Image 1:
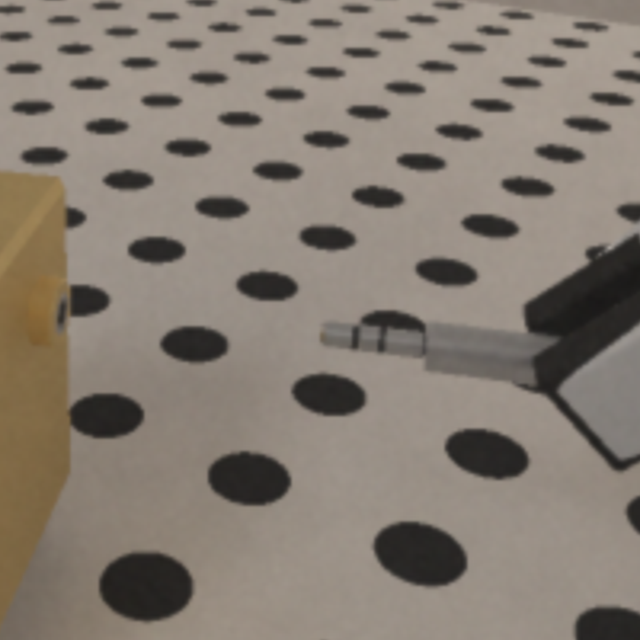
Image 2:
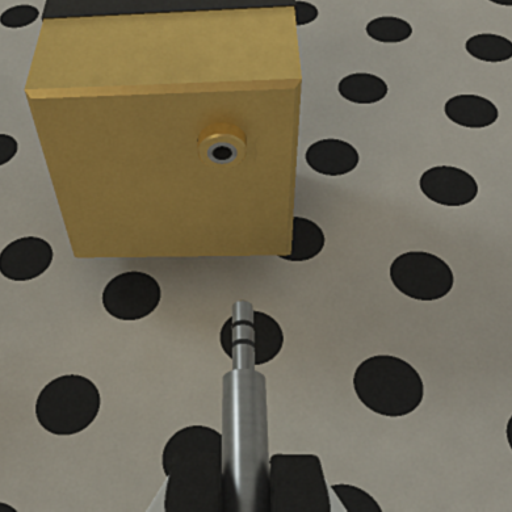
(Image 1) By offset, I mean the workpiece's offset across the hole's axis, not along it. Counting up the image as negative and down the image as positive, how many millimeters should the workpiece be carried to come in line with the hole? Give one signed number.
+1.8 mm
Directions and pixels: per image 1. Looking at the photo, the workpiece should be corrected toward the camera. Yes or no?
Yes
